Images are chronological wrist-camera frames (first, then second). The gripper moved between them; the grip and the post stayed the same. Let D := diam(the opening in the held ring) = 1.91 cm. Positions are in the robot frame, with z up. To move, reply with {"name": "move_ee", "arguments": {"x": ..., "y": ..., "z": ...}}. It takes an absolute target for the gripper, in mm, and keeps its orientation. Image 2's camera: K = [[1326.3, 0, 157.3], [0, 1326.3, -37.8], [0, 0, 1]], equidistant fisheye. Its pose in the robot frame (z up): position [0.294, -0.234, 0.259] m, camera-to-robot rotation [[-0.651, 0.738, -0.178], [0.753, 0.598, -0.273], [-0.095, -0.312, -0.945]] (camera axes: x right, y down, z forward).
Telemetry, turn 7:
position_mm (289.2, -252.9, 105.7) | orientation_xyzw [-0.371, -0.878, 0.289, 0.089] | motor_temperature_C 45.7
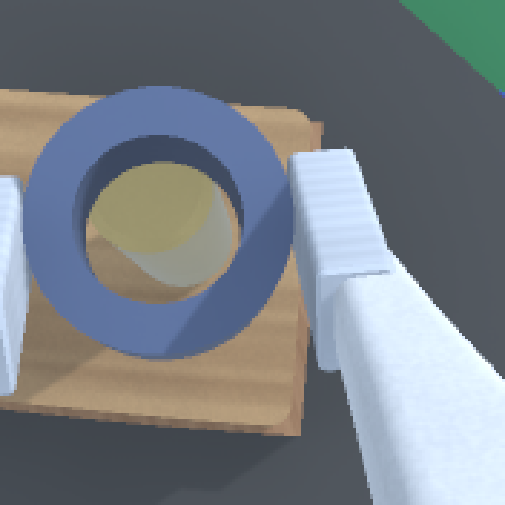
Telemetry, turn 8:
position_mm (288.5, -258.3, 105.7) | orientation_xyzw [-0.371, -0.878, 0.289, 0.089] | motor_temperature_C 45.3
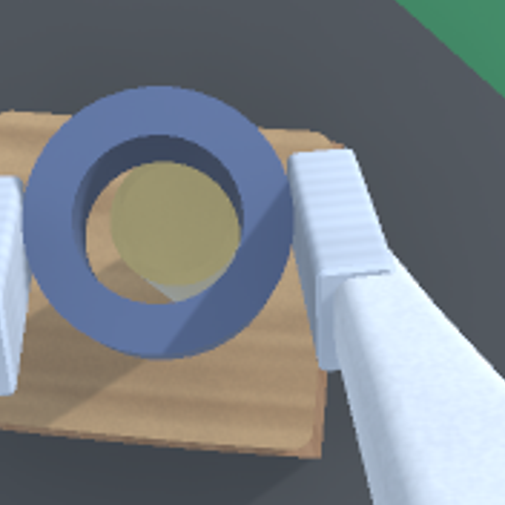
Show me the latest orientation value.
[-0.371, -0.878, 0.289, 0.089]
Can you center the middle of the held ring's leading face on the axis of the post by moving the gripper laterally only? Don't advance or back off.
{"name": "move_ee", "arguments": {"x": 285.5, "y": -259.0, "z": 105.7}}
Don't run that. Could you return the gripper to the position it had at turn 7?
{"name": "move_ee", "arguments": {"x": 289.2, "y": -252.9, "z": 105.7}}
